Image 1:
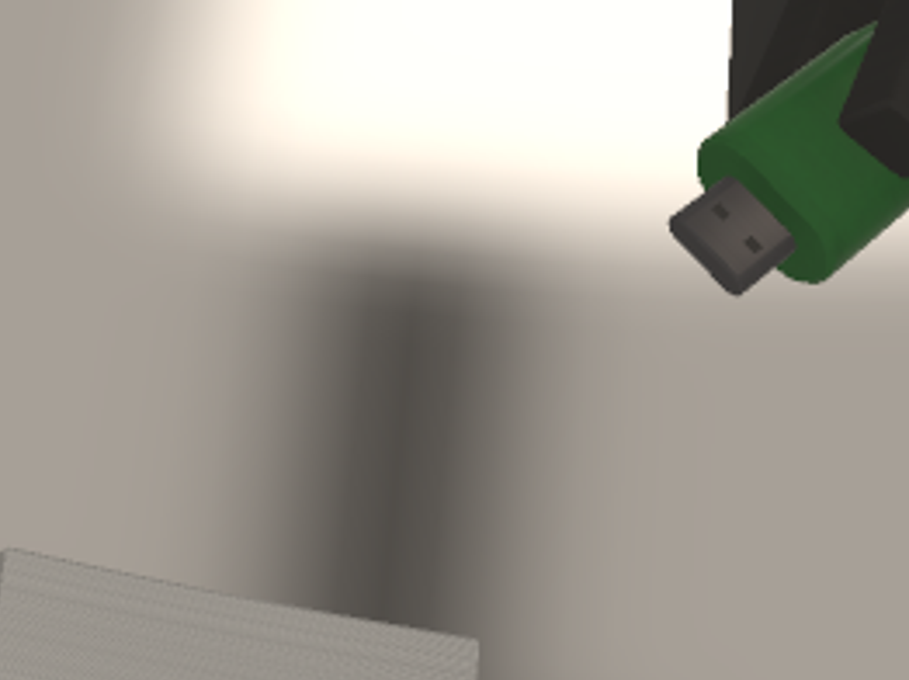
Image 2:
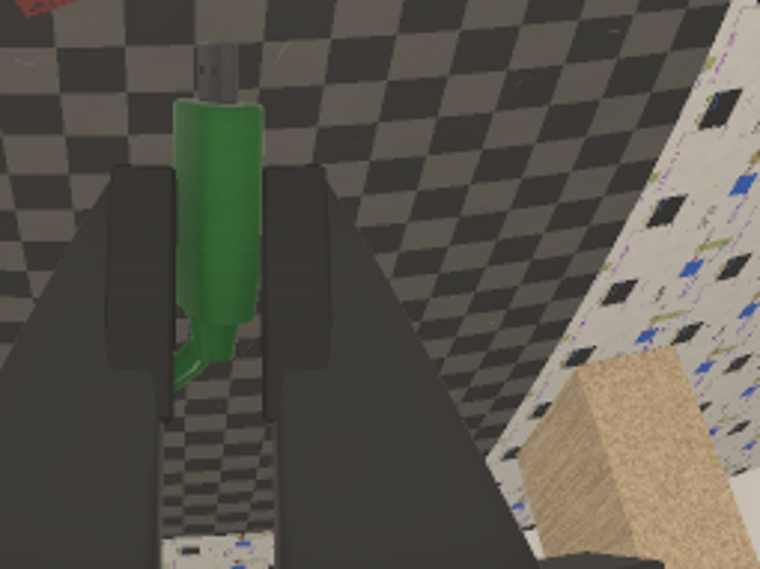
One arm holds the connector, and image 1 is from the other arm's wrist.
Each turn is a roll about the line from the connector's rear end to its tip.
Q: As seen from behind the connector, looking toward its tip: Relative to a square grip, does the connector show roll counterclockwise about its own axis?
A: No

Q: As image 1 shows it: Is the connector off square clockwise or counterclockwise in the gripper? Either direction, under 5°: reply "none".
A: Counterclockwise

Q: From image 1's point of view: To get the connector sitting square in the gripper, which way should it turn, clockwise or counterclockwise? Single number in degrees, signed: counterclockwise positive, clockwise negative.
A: -22.0

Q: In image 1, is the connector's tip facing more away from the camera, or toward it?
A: Toward

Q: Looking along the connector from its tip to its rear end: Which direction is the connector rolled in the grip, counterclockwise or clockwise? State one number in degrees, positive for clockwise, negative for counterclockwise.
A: -22.0
